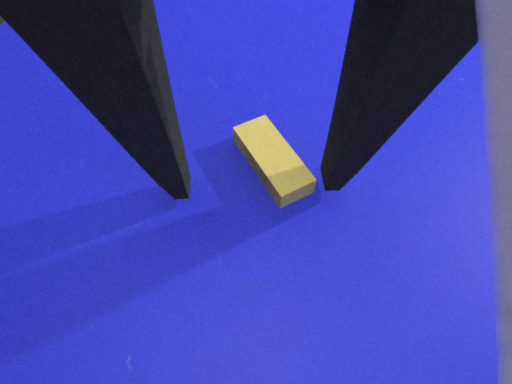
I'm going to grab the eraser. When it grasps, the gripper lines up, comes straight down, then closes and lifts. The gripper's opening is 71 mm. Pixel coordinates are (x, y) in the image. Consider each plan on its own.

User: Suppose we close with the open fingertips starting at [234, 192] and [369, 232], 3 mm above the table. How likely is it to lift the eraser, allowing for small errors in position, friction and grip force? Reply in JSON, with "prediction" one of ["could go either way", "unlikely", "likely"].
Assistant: {"prediction": "unlikely"}

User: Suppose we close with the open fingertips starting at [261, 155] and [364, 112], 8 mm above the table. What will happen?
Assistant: A finger hits the eraser on the way in.

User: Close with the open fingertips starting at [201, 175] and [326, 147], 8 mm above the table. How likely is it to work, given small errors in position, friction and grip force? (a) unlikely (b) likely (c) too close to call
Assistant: b

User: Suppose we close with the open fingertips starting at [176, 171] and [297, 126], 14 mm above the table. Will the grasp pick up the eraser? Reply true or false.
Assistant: false

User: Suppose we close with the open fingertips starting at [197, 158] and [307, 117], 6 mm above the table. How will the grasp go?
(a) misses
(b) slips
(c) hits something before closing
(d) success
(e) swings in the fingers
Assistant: d

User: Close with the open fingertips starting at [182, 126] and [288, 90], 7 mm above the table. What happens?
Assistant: The fingers miss it, and close on air.

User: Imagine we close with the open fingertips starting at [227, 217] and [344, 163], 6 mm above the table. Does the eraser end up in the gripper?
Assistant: Yes.

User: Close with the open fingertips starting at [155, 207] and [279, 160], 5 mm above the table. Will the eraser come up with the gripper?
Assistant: No.
